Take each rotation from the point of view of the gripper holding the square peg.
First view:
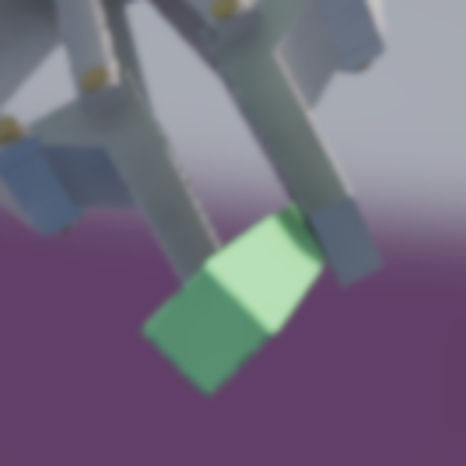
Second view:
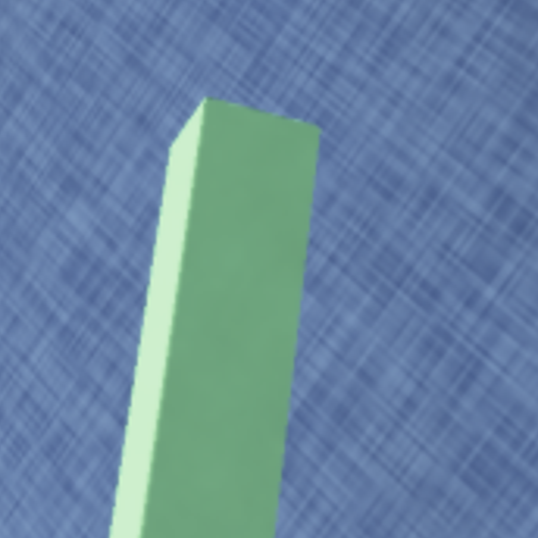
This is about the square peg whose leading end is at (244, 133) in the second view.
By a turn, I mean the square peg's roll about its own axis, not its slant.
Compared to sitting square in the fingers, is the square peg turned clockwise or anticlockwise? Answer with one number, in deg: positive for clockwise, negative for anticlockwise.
17

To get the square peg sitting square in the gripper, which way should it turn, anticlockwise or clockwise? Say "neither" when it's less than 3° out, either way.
anticlockwise
